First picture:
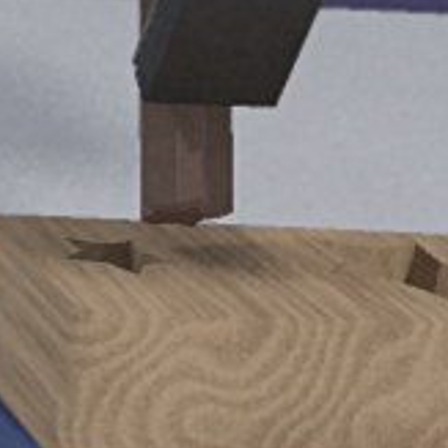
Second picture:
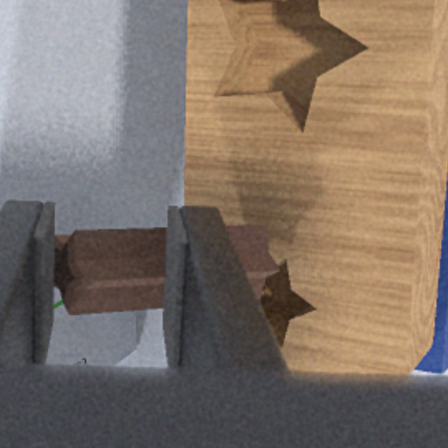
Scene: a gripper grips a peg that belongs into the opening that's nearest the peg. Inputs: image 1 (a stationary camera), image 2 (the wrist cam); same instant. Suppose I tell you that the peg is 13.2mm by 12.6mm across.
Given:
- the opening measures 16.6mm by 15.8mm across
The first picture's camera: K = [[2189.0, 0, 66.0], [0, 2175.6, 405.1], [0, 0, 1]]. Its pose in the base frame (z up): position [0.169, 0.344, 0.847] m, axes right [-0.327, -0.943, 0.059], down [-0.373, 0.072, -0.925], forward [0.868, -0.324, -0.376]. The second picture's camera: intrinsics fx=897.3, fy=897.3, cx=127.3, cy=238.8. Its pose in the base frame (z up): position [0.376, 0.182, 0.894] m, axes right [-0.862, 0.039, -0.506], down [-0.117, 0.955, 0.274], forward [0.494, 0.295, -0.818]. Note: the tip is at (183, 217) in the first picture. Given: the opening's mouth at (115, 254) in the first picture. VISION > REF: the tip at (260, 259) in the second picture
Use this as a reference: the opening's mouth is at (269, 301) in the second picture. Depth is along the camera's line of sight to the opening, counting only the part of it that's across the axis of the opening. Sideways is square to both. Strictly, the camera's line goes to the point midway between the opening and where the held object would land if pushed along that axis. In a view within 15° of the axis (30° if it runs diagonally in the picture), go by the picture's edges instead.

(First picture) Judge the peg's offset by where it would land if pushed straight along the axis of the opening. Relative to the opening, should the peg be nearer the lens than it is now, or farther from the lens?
Nearer
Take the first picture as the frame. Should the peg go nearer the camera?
Yes
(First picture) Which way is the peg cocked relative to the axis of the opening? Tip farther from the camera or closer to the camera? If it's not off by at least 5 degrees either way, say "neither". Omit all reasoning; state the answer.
Closer
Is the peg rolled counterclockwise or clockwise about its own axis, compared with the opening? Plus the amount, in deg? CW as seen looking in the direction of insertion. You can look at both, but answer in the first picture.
Clockwise, 3 degrees
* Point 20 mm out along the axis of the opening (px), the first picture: (138, 111)
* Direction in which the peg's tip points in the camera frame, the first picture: [0.00, 0.98, -0.21]
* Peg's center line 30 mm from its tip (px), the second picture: (99, 267)
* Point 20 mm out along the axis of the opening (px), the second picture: (222, 332)
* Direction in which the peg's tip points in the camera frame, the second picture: [0.89, -0.03, 0.45]
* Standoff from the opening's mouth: 5.8 mm
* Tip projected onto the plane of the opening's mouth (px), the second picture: (273, 252)
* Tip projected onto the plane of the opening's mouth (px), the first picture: (176, 257)
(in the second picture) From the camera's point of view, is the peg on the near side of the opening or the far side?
The near side.
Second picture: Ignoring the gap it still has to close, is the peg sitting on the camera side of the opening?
Yes
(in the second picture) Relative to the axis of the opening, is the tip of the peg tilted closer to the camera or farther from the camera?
Closer
